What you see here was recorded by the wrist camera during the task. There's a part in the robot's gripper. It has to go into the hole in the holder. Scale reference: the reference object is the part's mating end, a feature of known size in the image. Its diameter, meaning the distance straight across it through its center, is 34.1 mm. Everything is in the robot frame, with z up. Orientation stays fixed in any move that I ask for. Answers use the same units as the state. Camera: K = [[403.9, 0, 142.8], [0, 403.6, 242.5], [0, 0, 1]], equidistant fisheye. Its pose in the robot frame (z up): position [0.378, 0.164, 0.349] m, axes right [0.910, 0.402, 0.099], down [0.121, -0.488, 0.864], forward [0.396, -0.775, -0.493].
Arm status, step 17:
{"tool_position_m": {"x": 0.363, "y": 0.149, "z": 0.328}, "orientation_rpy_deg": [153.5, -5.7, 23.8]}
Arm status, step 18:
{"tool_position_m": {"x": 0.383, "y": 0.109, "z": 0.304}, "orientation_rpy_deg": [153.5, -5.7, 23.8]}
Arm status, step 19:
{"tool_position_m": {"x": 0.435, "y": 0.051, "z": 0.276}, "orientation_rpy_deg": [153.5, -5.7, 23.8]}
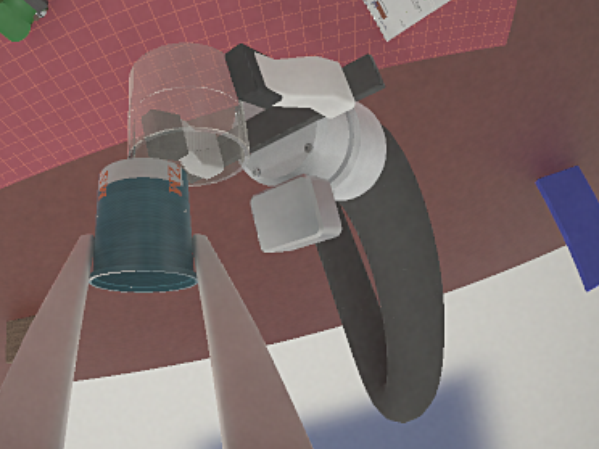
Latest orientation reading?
[153.5, -5.7, 23.8]
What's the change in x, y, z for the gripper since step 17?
{"x": 0.072, "y": -0.098, "z": -0.052}
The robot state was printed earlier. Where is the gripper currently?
{"x": 0.435, "y": 0.051, "z": 0.276}
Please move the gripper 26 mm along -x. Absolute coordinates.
{"x": 0.409, "y": 0.051, "z": 0.276}
